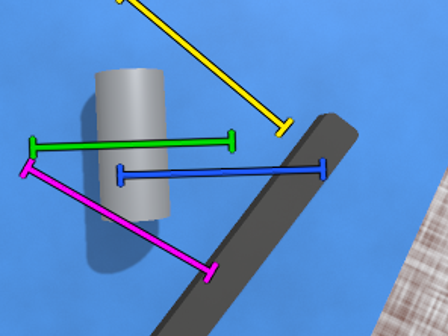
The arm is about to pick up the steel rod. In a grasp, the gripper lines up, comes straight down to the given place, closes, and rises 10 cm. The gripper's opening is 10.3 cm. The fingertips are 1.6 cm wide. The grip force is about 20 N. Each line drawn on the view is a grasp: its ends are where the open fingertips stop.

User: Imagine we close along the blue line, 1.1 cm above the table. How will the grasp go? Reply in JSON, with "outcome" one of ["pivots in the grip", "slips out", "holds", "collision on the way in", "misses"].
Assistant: {"outcome": "collision on the way in"}
